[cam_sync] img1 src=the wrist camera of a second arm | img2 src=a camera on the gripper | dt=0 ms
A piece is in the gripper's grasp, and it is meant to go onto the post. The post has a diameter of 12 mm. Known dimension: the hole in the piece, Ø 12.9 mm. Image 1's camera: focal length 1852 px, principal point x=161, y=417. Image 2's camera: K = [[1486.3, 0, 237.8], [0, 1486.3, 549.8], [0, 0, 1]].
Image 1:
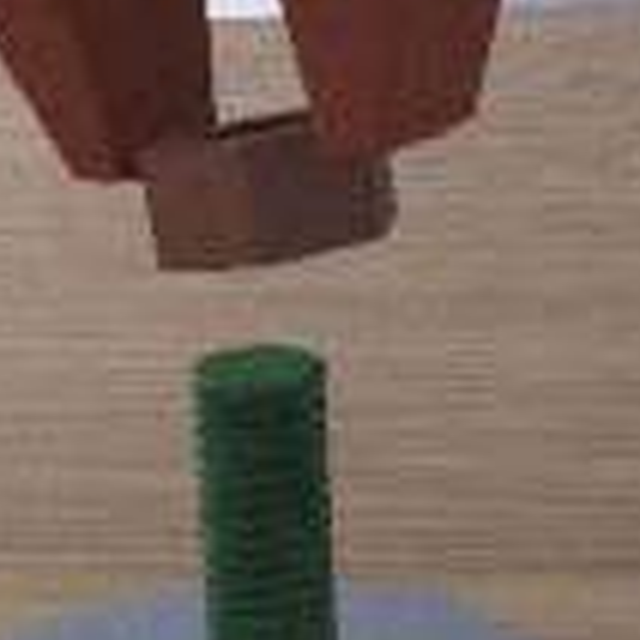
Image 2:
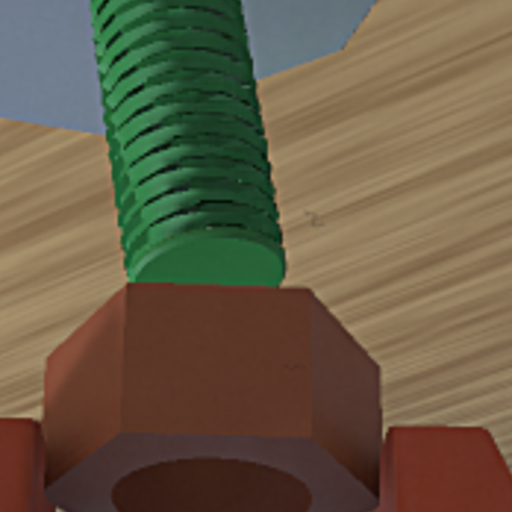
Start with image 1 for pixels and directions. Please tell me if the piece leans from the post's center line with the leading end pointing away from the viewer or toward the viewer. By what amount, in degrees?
5° toward
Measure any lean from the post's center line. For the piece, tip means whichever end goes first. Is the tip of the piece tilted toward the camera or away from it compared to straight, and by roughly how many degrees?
Toward the camera, 5°
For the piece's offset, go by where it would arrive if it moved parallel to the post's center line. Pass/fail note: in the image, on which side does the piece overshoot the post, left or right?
Right
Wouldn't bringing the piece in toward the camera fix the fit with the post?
Yes
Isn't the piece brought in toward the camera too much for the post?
No
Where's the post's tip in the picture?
x=257, y=363
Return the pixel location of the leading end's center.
x=281, y=244
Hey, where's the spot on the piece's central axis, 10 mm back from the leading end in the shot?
x=260, y=128
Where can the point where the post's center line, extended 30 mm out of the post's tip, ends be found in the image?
x=238, y=5
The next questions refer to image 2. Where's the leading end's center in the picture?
x=214, y=358
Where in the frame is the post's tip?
x=208, y=281
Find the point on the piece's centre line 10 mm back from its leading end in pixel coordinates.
x=211, y=497
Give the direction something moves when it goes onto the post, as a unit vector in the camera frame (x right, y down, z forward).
[-0.14, -0.92, 0.36]
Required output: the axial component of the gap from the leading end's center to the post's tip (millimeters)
9
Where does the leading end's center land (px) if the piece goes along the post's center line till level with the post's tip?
x=195, y=241
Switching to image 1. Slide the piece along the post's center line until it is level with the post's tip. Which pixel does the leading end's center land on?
x=286, y=346
